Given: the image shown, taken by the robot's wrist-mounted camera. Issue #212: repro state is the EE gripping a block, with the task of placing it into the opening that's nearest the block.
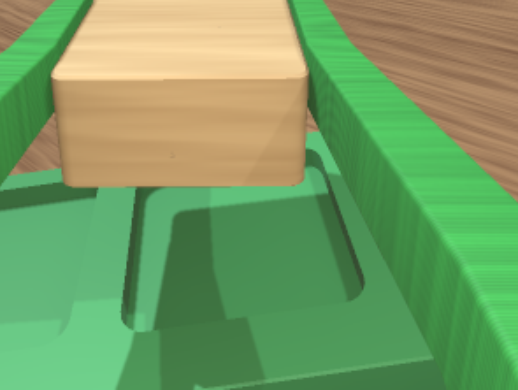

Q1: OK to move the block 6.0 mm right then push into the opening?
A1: No. Tilt the block's top 7° left, pivoting on its leading end. Twist it 3° counterclockwise, as seen from its top. Then make that move, and guide it straight in.
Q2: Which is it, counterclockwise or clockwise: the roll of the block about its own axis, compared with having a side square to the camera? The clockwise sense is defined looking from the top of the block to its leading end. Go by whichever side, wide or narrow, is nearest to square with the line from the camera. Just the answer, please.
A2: clockwise
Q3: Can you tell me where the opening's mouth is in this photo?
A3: (234, 223)
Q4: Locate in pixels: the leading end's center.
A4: (189, 120)
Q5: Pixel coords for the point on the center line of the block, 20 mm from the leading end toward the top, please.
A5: (186, 30)
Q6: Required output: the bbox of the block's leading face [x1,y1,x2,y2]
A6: [62, 72, 303, 187]
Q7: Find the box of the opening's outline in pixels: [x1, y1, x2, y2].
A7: [117, 145, 371, 335]
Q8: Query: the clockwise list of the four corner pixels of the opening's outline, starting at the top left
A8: (137, 170), (316, 145), (371, 298), (117, 335)
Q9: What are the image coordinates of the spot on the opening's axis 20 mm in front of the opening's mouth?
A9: (223, 147)
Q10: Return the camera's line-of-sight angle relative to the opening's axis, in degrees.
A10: 48°
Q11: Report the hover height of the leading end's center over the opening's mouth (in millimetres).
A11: 28.0 mm
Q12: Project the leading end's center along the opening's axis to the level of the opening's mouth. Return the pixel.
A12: (207, 229)
